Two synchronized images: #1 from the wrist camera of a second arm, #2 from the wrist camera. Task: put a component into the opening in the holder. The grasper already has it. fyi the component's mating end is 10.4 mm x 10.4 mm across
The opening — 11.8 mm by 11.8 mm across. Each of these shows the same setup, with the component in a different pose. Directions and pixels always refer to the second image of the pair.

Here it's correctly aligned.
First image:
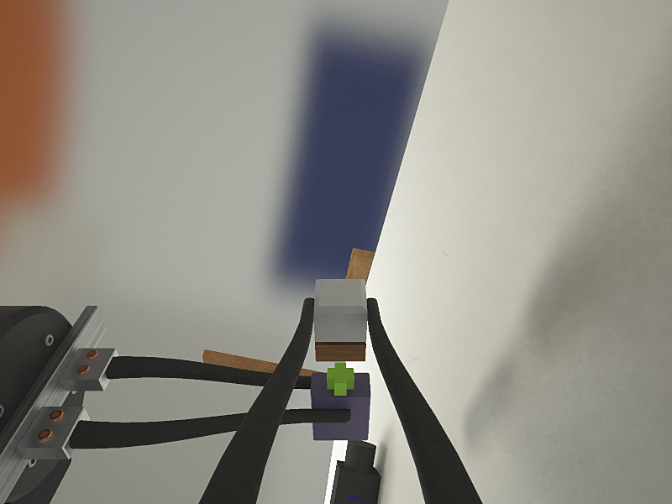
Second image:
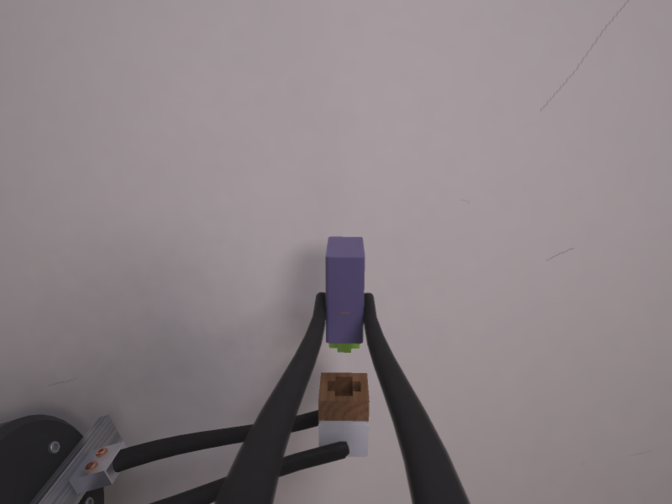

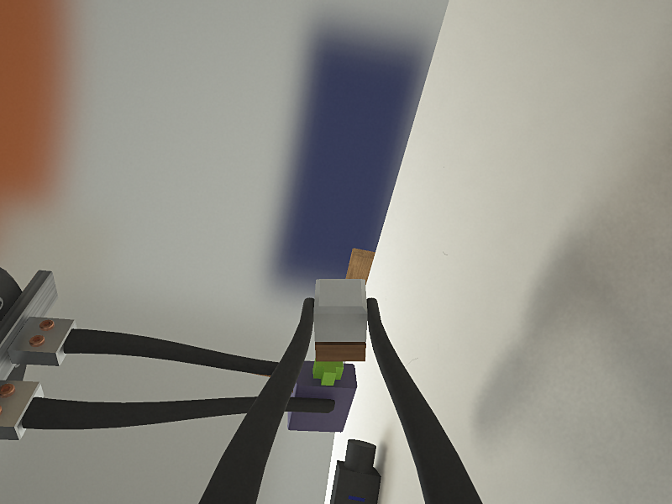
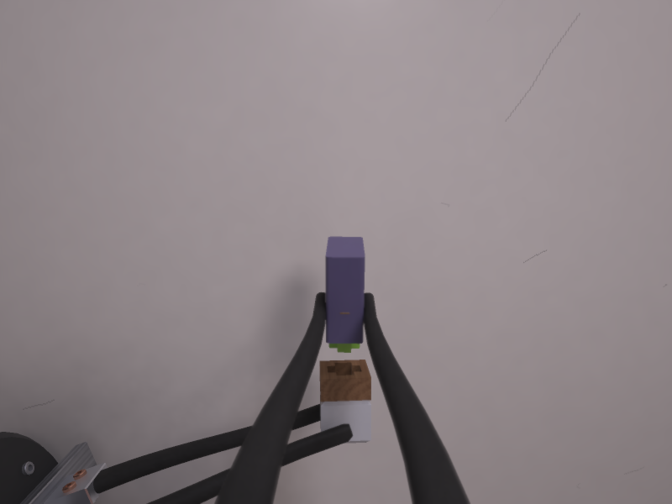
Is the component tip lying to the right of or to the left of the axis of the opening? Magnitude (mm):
0 mm
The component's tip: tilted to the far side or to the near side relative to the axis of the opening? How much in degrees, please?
Far side, 10 degrees
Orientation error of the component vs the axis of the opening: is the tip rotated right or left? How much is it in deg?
Left, 1 degree
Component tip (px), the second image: x=344, y=345
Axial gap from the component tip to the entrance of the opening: 10 mm

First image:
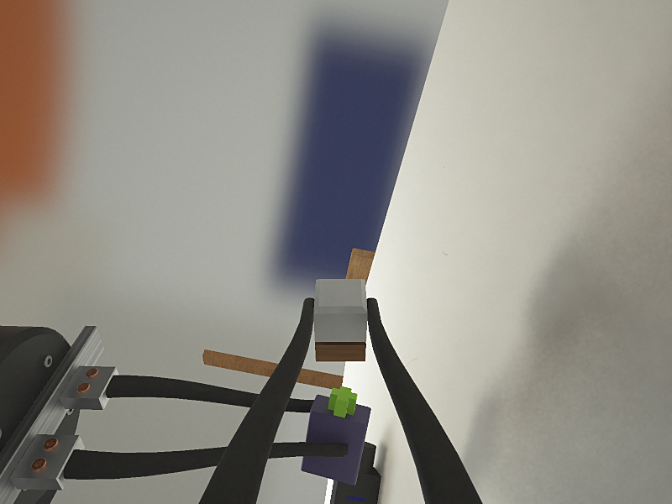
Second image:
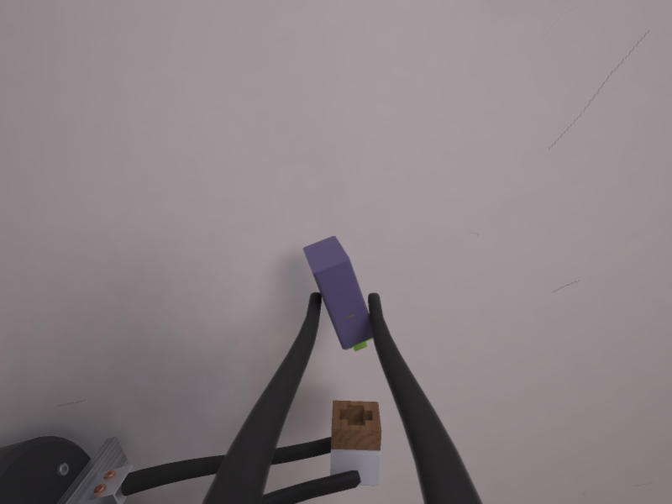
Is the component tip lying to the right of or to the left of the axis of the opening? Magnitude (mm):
Left, 1 mm
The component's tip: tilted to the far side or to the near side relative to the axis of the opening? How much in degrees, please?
Far side, 11 degrees
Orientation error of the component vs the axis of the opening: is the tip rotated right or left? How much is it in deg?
Right, 19 degrees
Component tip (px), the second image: x=357, y=341
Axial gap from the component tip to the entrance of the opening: 28 mm
